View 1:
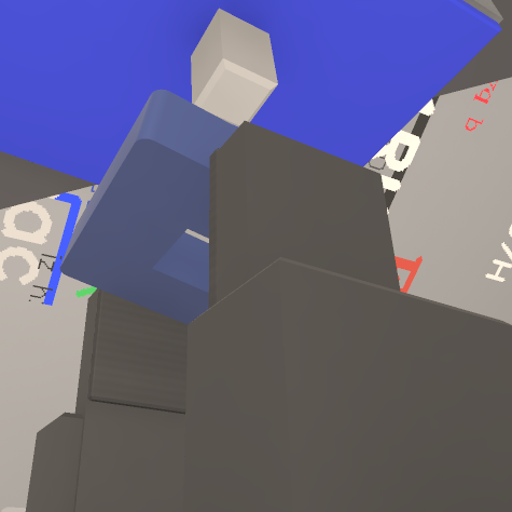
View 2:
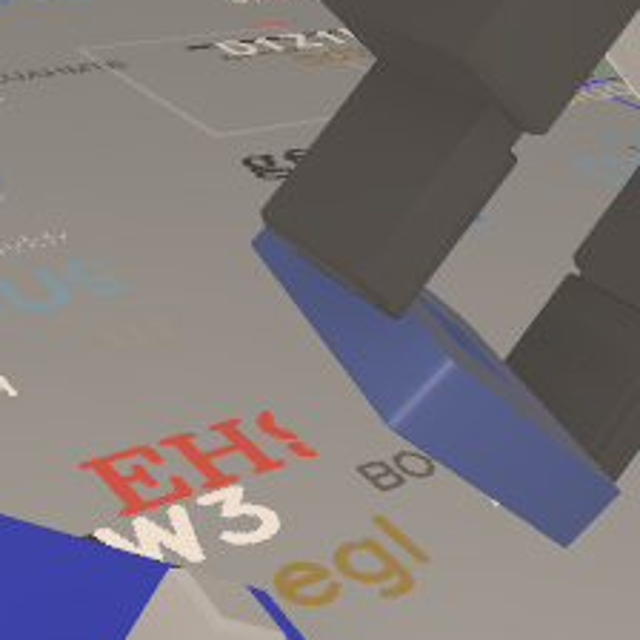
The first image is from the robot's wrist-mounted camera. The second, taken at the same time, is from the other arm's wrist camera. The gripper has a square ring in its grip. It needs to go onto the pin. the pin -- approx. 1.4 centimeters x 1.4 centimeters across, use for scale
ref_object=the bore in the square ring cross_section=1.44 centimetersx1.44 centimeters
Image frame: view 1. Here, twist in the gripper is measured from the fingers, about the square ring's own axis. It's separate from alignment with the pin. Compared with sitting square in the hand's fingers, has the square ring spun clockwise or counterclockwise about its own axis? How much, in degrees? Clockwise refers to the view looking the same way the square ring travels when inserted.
Counterclockwise, 1°
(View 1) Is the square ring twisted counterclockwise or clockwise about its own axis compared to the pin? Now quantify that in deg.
Counterclockwise, 1°
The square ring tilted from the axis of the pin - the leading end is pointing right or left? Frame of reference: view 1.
Right
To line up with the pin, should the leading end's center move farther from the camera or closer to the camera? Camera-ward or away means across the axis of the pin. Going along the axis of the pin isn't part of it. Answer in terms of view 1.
Farther
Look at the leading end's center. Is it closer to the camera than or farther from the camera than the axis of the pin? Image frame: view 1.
Closer
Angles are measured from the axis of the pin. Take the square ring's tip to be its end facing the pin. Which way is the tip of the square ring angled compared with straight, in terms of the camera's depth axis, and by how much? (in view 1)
Toward the camera, 2°
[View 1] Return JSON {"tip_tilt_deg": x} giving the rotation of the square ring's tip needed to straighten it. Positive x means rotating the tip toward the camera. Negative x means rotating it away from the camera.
{"tip_tilt_deg": -2}
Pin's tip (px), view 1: (234, 99)
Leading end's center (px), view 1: (215, 219)
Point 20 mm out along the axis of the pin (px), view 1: (240, 160)
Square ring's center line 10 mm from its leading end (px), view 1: (206, 264)
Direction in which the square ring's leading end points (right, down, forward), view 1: [0.18, -0.81, 0.55]
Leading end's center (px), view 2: (406, 394)
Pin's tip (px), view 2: (234, 600)
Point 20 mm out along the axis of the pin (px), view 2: (310, 477)
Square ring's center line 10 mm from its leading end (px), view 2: (458, 340)
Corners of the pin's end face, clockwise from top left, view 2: (185, 567), (245, 585), (284, 633), (222, 616)
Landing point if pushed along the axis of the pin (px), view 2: (261, 626)
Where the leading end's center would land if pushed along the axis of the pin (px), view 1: (209, 94)
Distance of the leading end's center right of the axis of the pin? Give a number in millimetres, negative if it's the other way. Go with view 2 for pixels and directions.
5.0
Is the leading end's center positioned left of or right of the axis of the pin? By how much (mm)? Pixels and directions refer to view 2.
Right, 5.0 mm
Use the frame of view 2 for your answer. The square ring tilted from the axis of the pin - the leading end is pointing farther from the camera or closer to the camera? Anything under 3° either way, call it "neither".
neither
